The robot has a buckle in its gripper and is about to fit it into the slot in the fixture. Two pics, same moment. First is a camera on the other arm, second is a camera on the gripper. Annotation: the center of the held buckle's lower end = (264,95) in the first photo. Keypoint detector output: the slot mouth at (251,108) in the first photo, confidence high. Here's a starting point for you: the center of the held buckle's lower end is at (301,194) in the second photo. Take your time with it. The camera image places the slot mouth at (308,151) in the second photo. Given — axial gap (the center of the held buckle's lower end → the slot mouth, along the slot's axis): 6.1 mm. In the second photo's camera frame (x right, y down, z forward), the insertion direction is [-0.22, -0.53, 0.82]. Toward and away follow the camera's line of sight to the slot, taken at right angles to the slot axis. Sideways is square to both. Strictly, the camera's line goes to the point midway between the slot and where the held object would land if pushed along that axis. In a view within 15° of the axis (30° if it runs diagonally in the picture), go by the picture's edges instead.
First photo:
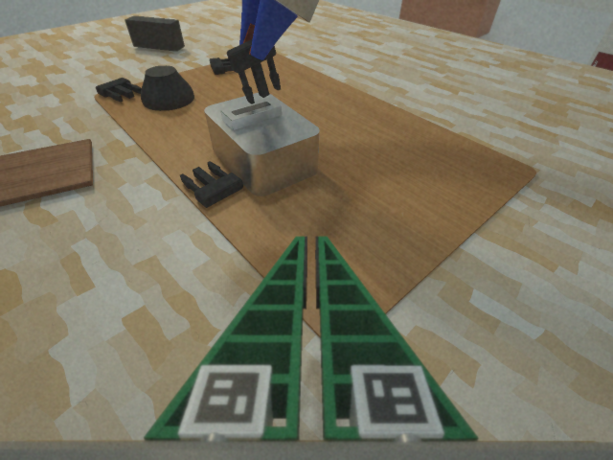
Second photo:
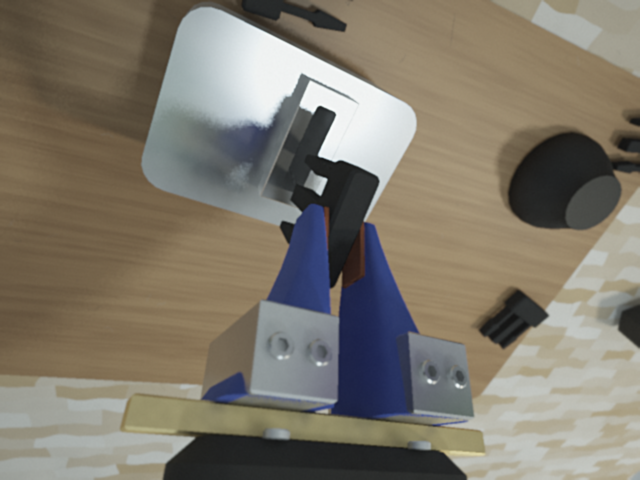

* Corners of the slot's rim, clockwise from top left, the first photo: (230,111), (266,101), (271,104), (235,115)
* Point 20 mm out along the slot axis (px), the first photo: (248,82)
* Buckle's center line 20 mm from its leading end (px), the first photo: (257,70)
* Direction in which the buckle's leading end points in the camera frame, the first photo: [0.17, 0.63, 0.76]
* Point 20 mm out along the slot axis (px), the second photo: (320,173)
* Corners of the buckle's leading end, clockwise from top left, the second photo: (307,153), (323,160), (295,232), (278,227)
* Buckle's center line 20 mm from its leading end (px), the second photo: (319,211)
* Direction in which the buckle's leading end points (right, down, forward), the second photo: [-0.34, -0.37, 0.87]
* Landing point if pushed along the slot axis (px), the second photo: (298,187)
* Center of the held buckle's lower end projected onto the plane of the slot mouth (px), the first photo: (265,102)
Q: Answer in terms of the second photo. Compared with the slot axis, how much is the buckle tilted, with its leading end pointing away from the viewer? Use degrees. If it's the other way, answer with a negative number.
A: 6
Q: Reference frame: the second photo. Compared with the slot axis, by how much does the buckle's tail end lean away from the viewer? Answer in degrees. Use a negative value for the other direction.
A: -6
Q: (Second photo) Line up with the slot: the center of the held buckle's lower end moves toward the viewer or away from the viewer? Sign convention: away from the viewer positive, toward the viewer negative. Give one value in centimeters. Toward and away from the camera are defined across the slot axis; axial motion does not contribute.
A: -1.08
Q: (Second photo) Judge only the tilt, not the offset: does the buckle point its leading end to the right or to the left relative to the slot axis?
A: Left
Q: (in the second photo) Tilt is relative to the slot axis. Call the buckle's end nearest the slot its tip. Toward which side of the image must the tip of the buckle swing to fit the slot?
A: Right
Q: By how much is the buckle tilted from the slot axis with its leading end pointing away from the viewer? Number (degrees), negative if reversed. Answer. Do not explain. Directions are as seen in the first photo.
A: 3
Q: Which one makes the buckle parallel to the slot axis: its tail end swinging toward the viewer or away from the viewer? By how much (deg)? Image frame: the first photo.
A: 3° away
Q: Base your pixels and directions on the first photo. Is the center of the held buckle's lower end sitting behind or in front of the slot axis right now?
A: Behind
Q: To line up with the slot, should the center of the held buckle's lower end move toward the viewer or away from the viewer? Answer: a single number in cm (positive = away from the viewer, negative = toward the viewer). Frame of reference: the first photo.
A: -0.82
